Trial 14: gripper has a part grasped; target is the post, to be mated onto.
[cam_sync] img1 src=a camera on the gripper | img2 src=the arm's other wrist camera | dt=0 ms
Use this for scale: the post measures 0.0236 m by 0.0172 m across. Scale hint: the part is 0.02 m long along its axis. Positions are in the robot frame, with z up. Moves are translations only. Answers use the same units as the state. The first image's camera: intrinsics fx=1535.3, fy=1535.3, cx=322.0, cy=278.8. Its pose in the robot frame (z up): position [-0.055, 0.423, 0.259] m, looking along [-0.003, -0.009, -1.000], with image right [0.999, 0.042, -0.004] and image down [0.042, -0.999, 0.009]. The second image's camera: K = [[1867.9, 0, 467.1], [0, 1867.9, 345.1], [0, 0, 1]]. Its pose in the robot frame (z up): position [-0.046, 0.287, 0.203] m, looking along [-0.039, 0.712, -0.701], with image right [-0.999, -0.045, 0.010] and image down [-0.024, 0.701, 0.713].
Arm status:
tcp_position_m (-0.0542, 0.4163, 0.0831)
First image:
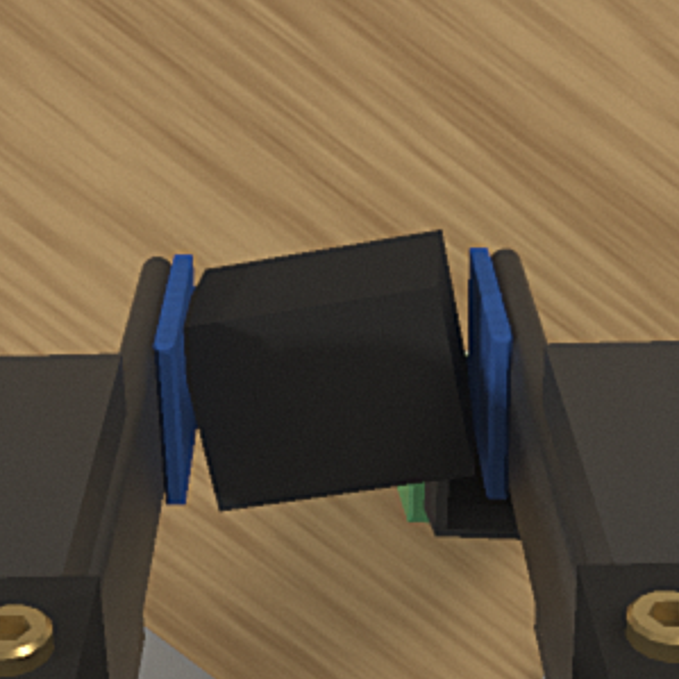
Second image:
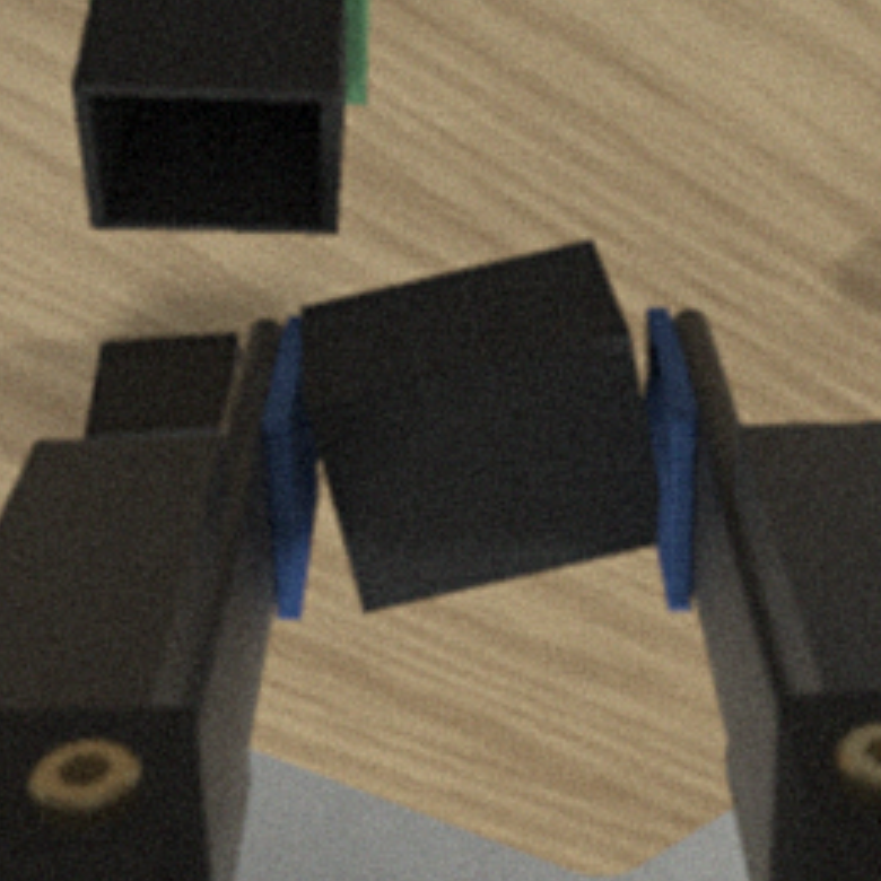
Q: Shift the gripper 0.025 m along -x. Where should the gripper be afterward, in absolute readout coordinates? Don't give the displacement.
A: (-0.0792, 0.4163, 0.0831)
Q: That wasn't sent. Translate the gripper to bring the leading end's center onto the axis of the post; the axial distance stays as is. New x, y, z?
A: (-0.0297, 0.4001, 0.0831)
